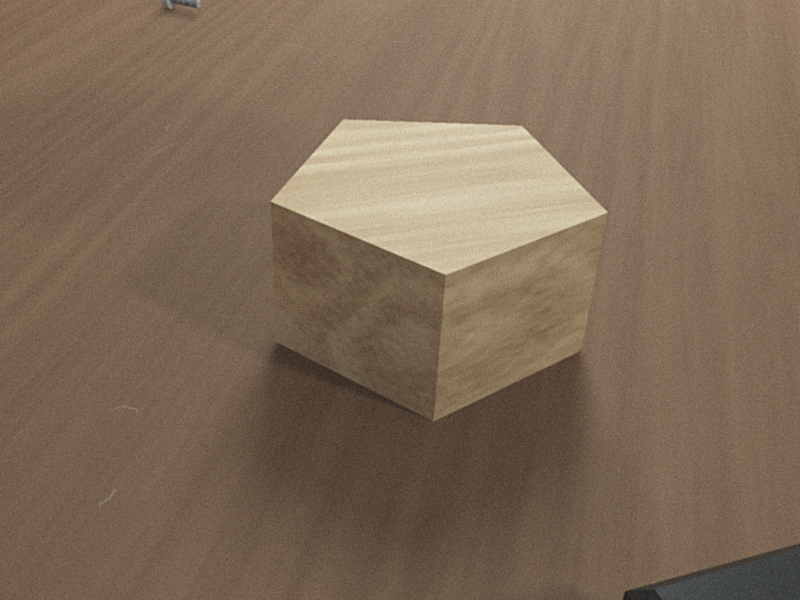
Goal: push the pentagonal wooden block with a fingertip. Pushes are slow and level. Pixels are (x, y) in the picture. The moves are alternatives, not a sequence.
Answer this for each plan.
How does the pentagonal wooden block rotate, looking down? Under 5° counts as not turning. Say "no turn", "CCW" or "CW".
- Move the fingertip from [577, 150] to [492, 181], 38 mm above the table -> no turn
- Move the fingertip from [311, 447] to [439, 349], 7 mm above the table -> CCW
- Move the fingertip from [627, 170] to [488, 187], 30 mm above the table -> CCW
